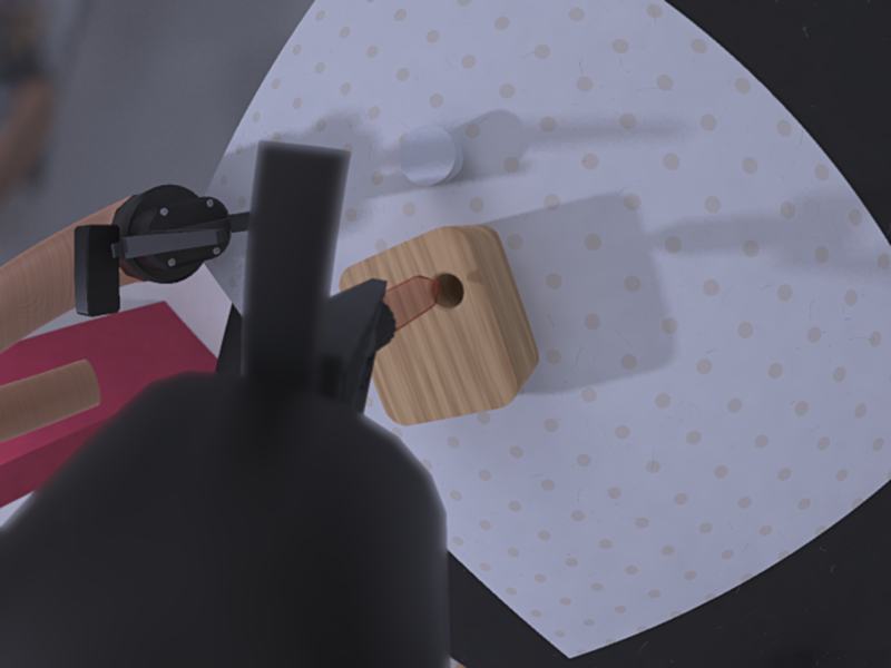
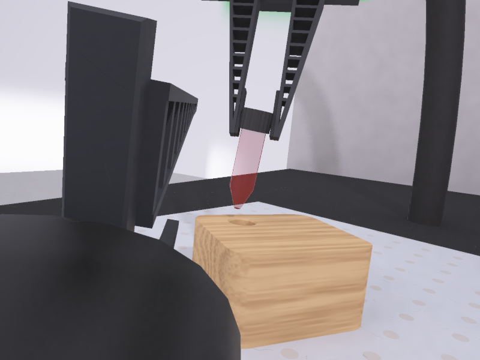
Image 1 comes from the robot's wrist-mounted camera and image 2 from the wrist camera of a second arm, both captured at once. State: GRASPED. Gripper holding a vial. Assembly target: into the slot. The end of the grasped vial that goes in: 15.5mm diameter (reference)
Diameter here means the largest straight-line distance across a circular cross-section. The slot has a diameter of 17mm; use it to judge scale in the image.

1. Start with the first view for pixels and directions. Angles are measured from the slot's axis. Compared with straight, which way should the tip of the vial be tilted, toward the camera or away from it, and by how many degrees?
Away from the camera, 4.1°
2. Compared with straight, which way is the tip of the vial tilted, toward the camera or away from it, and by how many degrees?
Toward the camera, 4.1°
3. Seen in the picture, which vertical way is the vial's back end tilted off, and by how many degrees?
Down, 5.4°
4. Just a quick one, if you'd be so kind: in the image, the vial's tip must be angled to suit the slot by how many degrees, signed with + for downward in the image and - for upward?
+5.4°
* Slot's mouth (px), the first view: [446, 291]
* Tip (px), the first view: [435, 284]
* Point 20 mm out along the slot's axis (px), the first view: [427, 298]
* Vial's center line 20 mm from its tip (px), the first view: [414, 297]
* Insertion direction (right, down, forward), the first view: [0.40, -0.24, 0.88]
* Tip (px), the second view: [237, 208]
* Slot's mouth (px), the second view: [242, 221]
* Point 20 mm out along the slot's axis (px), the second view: [245, 191]
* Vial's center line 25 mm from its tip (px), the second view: [245, 170]
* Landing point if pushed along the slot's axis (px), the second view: [235, 221]
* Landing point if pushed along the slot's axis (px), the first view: [443, 282]
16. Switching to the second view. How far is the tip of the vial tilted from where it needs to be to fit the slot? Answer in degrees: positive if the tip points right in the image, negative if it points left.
-6.6°
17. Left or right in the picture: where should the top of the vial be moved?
Left
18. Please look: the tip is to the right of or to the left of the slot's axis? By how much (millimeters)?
Left, 4.3 mm
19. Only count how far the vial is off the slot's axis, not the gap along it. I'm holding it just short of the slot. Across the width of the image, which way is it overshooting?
To the left.
